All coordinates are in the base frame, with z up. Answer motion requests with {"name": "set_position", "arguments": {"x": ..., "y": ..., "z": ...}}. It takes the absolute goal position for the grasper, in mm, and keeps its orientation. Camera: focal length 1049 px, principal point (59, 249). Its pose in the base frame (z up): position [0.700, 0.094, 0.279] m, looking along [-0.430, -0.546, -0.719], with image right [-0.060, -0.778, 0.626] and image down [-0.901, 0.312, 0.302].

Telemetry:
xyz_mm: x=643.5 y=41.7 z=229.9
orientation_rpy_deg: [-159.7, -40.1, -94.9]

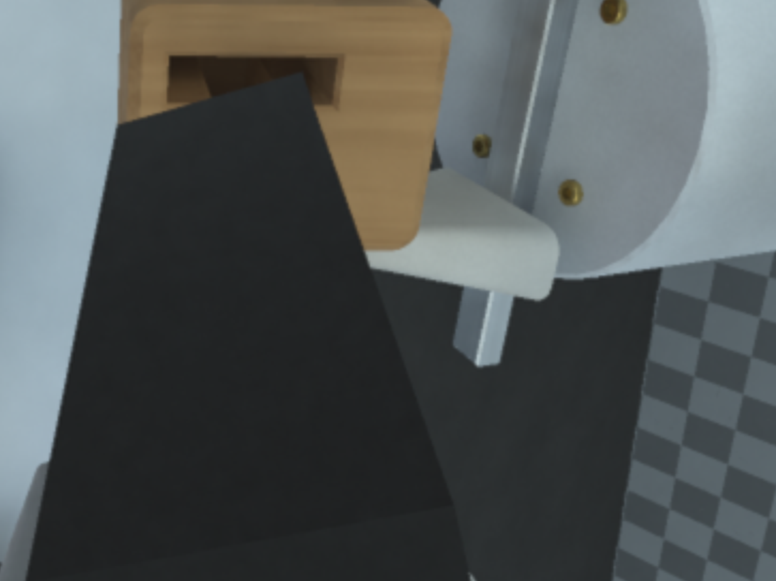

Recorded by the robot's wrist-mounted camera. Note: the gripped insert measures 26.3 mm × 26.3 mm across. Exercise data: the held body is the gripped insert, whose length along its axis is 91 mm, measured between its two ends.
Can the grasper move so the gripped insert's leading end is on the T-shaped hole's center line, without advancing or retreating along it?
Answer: {"name": "set_position", "arguments": {"x": 642.1, "y": 37.6, "z": 233.3}}
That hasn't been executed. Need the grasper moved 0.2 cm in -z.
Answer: {"name": "set_position", "arguments": {"x": 643.5, "y": 41.7, "z": 227.9}}
